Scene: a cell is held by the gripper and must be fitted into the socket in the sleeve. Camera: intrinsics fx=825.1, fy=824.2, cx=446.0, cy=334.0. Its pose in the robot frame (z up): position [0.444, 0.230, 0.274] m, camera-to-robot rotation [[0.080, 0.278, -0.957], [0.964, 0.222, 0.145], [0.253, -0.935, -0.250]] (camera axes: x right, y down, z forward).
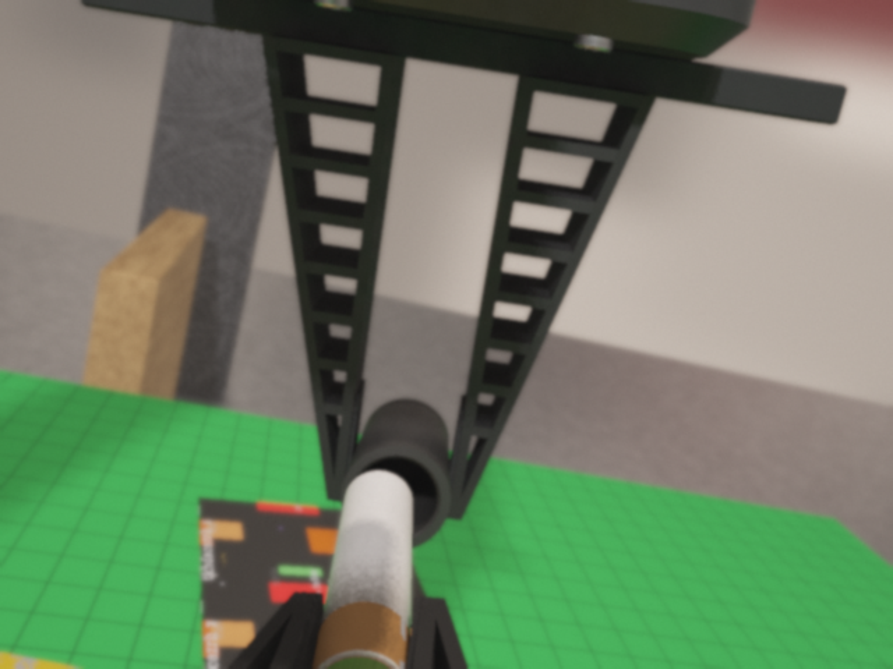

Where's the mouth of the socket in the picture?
x=395, y=498
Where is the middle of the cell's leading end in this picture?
x=378, y=501
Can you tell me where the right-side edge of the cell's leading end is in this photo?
x=410, y=506
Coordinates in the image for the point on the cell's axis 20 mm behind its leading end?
x=371, y=571
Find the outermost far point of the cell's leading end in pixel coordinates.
x=372, y=530
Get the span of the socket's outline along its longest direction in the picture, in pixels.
84 px
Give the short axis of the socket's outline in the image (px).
80 px
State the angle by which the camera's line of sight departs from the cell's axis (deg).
27°
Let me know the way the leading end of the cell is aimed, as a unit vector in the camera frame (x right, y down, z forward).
[-0.03, -0.26, 0.96]
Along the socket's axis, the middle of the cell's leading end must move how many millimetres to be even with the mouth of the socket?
2.0 mm
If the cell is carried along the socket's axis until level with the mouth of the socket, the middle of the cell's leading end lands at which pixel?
x=379, y=496
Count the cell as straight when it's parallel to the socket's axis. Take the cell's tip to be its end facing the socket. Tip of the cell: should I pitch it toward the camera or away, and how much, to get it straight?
Away, 6°
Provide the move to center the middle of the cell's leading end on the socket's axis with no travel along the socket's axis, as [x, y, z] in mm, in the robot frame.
[0.2, 2.5, 0.3]
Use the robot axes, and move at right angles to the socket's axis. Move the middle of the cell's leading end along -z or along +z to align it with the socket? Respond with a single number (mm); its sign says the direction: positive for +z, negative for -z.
0.3
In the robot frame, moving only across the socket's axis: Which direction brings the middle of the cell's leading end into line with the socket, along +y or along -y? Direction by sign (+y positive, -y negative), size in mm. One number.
2.5
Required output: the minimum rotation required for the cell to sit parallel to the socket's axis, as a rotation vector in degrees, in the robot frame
[0, -6, -3]
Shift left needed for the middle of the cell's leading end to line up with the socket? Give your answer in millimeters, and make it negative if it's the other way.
-2.5
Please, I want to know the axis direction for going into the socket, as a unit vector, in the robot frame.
[-0.99, 0.11, -0.11]
